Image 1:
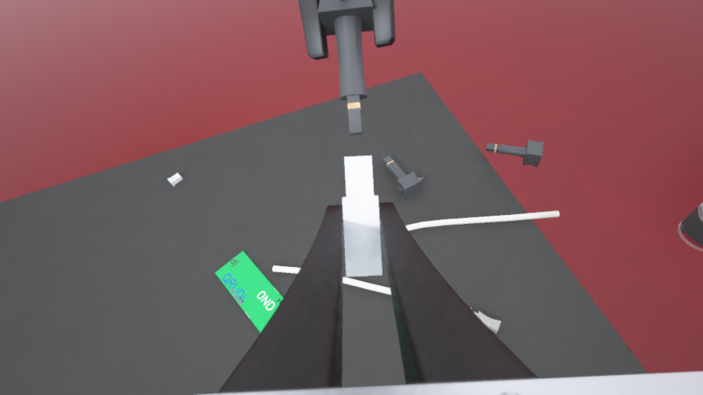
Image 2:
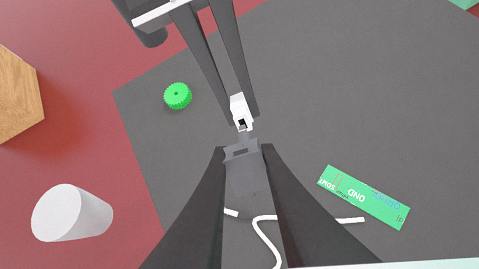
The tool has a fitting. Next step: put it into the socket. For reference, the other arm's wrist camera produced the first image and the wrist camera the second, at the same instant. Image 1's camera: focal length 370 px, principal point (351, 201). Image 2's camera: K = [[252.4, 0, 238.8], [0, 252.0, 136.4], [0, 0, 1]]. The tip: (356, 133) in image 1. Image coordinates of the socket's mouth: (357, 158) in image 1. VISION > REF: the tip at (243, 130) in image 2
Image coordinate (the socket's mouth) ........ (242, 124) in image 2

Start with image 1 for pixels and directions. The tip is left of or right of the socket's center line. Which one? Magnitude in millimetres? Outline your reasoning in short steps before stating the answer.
Tip at (356, 133), socket at (357, 158)
Gap along the axis ≈ 9.8 mm
Pushed straight in, it lands at (357, 159)
Its miss has a component of 0.1 px left
Scale that way ≈ 2.58 px/mm
Offset = 0.1 / 2.58 = 0.0 mm
Answer: 0.0 mm
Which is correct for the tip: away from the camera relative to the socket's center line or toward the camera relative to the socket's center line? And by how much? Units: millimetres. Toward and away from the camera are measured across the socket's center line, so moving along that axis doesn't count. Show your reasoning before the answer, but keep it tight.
Image 1: tip at (356, 133), socket at (357, 158)
Image 2: tip at (243, 130), socket at (242, 124)
Let g be the gap along the axis, d the offset away from image 1's camera, and s the offset to the right in image 1
s ≈ 0.0 mm
In image 1 it looks 9.7 mm out along the axis: 0.99 g - 0.14 d = 9.7
In image 2 it looks 4.4 mm out along the axis: 0.45 g + 0.86 d + 0.24 s = 4.4
Solving: g = 9.8 mm, d = 0.0 mm
Answer: 0.0 mm
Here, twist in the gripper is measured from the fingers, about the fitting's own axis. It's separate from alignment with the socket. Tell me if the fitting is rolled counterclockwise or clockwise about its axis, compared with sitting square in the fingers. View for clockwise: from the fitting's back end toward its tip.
counterclockwise
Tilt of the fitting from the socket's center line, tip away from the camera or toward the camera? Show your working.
Tip at (356, 133)
30 mm back along its center line: (350, 55)
If it were straight, that would be at (352, 57)
The difference has a component of 3.0 px toward the camera
At about 1.08 px/mm, that's 3.0 / 1.08 = 2.8 mm
Its back end leans asin(2.8 / 30) = 5° that way, so its tip points away from the camera
Answer: away
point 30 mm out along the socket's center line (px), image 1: (353, 82)
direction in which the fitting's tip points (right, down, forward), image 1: [0.08, 0.99, 0.07]
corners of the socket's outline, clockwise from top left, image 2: (237, 120), (243, 118), (248, 128), (242, 130)
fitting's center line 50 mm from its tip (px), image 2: (247, 166)
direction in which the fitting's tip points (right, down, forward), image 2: [-0.02, -0.41, 0.91]
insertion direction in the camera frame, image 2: [-0.03, -0.50, 0.87]
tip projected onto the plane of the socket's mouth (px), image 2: (243, 124)
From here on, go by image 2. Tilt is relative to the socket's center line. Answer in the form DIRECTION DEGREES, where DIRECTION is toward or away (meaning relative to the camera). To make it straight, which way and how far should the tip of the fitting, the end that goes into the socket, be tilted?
toward 6
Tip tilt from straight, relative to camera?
6° away from the camera.
